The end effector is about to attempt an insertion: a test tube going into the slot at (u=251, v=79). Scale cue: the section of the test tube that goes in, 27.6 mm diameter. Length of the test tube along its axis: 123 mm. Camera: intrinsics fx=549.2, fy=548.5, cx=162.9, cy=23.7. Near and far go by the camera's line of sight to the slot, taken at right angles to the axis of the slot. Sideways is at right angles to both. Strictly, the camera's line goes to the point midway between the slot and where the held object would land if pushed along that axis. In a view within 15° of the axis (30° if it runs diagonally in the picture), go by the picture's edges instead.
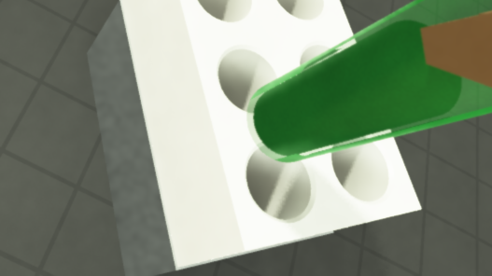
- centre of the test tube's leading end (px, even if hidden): (282, 122)
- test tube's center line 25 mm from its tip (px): (321, 106)
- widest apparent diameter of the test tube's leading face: 74 px
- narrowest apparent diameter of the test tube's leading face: 62 px
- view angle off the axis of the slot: 38°
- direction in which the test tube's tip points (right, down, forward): [-0.27, 0.35, 0.90]
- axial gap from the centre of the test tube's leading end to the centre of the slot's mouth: 32.5 mm
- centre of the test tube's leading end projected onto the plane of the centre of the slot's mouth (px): (237, 147)
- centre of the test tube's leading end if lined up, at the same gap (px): (293, 46)

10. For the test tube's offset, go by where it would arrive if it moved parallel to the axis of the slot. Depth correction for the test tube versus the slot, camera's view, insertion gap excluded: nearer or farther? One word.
farther

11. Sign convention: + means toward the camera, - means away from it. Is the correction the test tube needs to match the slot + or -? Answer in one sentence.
The correction is -.

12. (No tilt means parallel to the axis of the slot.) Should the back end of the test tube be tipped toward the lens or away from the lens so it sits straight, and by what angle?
Away from the lens, 9°

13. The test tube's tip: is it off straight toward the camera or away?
Away, by 9°.
